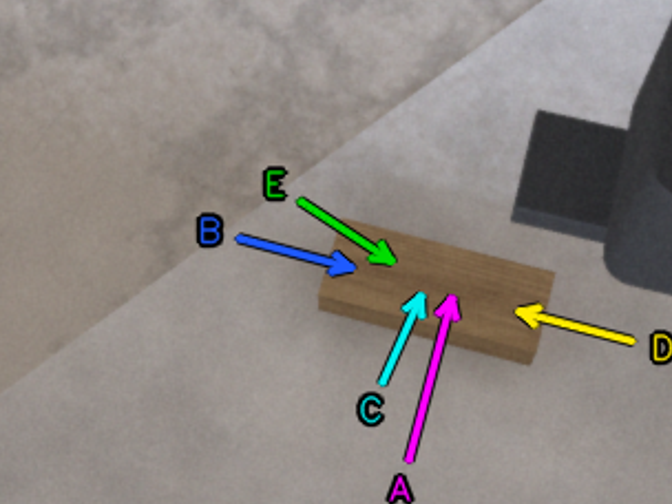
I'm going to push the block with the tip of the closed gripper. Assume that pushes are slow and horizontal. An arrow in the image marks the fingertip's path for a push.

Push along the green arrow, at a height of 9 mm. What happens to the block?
It slides along with almost no turn.
